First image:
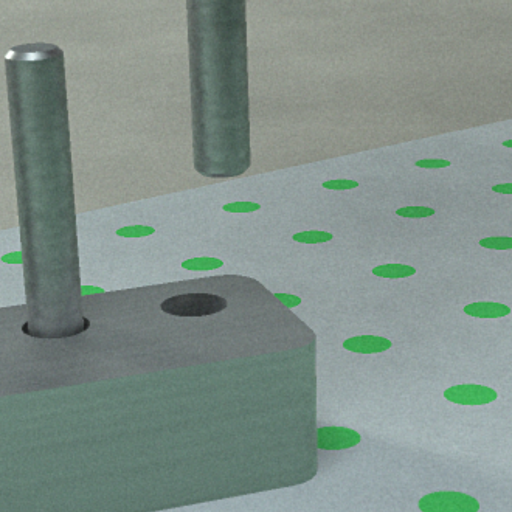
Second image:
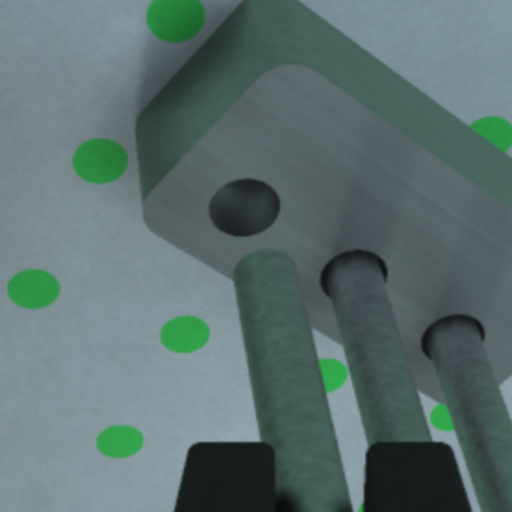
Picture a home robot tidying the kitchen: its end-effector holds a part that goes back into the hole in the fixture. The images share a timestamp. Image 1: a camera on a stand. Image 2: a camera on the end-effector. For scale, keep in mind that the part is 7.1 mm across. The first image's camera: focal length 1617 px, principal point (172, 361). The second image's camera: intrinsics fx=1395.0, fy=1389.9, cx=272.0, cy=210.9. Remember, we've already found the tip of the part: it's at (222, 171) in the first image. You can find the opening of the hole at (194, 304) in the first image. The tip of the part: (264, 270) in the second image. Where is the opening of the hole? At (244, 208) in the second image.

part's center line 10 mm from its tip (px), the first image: (219, 92)
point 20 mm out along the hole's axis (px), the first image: (187, 156)
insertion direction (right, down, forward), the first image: [0.05, 0.92, 0.38]
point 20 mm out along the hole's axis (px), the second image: (264, 314)
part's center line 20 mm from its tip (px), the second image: (289, 397)
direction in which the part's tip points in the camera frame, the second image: [-0.13, -0.59, 0.80]
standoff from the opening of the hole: 19 mm
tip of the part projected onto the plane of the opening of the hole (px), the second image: (245, 173)
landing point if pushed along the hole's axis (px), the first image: (227, 310)
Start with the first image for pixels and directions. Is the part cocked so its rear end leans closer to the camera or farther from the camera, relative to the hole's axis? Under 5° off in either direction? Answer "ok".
ok
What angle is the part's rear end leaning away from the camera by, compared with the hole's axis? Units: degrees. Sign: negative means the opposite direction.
0
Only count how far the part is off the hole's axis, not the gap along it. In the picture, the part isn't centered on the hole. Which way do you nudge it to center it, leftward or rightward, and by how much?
Leftward, 4 mm
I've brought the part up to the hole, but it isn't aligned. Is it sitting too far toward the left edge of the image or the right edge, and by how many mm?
The right edge, 4 mm
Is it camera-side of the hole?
Yes.
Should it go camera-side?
No.
